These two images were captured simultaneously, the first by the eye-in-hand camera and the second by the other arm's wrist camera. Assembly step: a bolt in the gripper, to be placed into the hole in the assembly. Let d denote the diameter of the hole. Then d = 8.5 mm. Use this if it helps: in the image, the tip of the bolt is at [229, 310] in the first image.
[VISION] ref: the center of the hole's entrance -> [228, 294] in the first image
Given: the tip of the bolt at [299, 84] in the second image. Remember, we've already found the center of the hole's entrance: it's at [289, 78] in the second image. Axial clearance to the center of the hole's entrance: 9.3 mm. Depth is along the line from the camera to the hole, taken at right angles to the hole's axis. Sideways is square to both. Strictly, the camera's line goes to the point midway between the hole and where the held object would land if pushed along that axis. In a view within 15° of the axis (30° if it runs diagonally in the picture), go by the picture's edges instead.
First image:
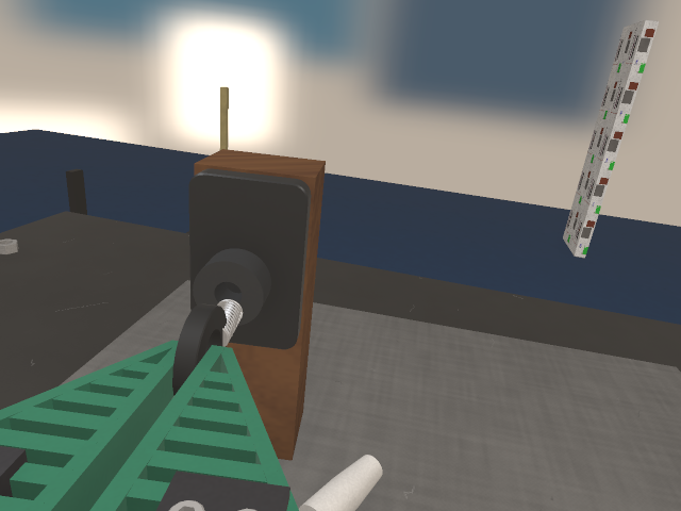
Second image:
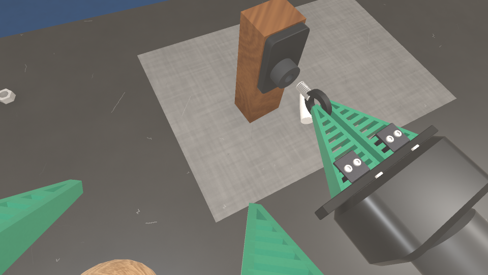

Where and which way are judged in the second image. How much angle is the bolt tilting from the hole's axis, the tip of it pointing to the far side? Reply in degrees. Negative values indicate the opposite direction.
-1
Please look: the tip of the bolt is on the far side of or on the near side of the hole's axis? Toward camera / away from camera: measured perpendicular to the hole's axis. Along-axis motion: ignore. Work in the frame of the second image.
far side
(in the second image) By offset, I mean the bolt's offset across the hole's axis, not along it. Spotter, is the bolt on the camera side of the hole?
No
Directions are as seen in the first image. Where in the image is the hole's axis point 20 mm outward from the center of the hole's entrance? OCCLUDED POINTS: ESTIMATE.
[205, 327]
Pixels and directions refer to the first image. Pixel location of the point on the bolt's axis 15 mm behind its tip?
[212, 339]
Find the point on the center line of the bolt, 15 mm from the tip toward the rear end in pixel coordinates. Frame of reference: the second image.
[311, 98]
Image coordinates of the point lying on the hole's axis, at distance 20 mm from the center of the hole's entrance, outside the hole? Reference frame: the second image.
[305, 95]
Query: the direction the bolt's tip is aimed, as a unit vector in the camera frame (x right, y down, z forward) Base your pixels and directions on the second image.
[-0.56, -0.76, 0.34]
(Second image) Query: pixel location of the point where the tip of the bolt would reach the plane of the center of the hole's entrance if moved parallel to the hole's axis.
[292, 76]
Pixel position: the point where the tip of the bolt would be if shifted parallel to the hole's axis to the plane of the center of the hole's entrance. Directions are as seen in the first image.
[238, 296]
